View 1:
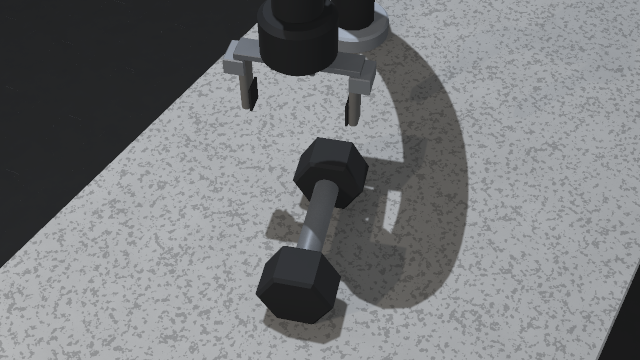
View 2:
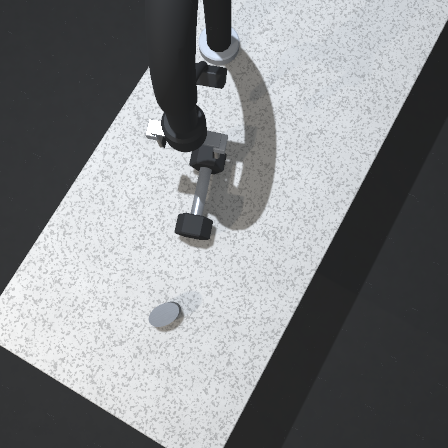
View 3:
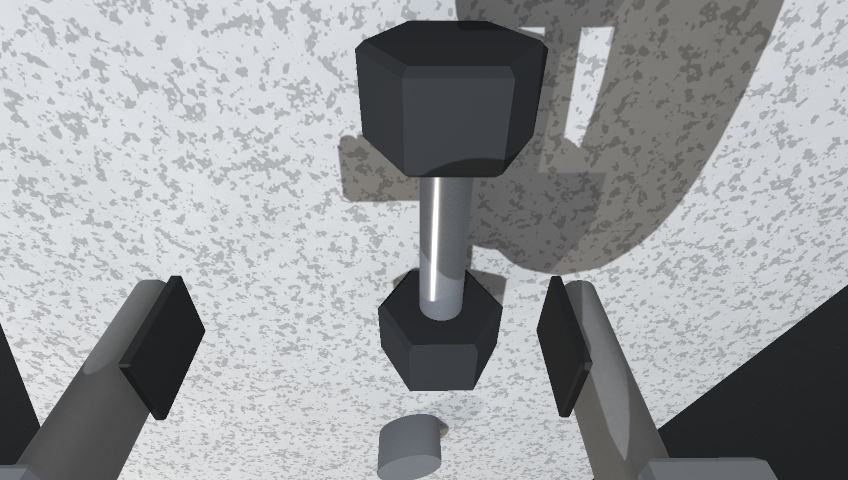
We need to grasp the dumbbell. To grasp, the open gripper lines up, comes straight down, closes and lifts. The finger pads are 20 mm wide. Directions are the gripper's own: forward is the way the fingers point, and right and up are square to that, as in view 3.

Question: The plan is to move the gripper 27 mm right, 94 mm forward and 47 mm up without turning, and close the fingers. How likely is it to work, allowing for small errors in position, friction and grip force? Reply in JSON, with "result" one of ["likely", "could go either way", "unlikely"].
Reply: {"result": "unlikely"}

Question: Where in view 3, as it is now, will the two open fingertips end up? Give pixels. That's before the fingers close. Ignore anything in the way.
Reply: (334, 8) and (583, 13)

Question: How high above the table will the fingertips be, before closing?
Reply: 32 mm

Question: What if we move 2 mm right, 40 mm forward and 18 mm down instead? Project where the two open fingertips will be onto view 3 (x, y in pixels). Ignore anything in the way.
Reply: (260, 251) and (512, 252)

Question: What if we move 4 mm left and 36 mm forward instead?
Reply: (224, 217) and (504, 219)

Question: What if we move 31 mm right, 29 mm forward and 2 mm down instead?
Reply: (336, 236) and (621, 238)
